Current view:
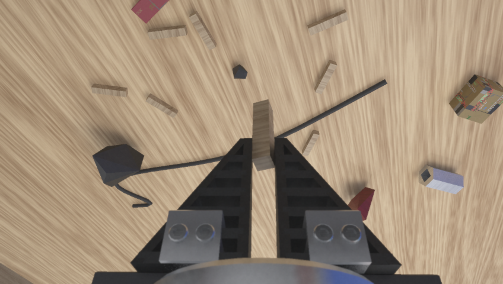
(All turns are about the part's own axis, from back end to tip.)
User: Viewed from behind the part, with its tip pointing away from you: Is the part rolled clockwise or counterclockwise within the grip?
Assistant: Counterclockwise

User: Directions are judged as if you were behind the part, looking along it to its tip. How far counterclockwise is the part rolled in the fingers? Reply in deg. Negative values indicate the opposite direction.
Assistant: +17
